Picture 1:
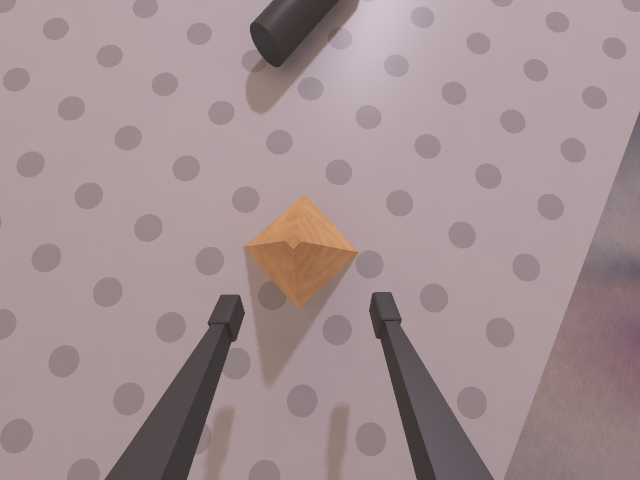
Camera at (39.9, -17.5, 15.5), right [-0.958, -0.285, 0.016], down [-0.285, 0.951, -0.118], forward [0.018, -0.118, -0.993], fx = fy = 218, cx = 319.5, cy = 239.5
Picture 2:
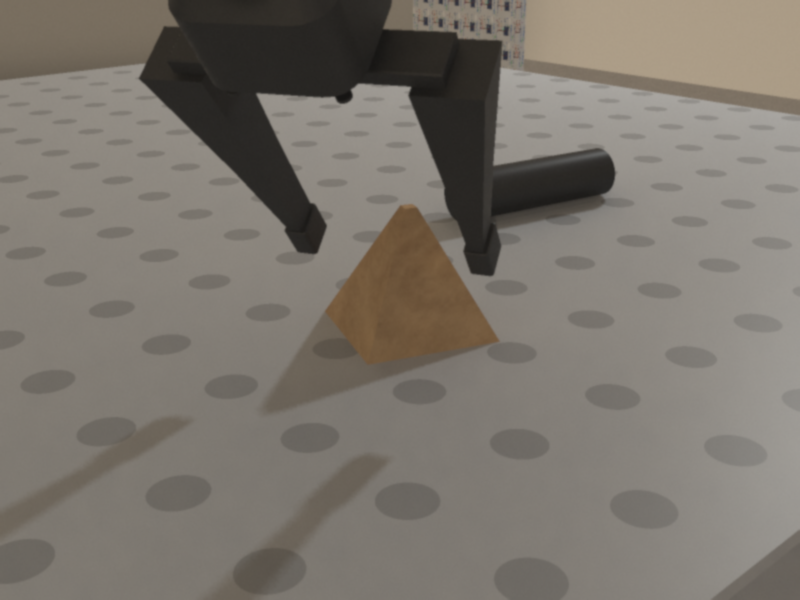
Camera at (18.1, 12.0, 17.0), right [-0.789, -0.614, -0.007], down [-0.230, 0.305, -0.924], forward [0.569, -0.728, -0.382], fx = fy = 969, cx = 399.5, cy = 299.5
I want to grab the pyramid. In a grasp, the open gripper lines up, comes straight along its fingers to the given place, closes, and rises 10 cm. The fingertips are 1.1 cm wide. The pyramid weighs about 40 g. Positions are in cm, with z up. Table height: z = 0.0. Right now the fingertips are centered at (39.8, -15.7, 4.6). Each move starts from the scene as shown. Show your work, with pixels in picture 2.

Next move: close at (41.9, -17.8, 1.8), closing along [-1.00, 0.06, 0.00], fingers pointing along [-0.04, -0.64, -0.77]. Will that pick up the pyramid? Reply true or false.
Open fingertips: (338, 271) and (447, 306)
Their height above the table: 1.8 cm
Way in: clear.
The fingers overlap it by 2.1 cm from their tips.
They meet a corner or a slope.
That's too steep for friction to hold.
Answer: false

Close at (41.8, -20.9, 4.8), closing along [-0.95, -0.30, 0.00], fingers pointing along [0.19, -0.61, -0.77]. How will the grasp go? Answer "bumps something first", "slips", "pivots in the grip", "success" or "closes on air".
Open fingertips: (368, 194) and (503, 208)
Their height above the table: 4.8 cm
Way in: clear.
Between the pads: nothing. They close 0.8 cm to the side of it.
Answer: closes on air
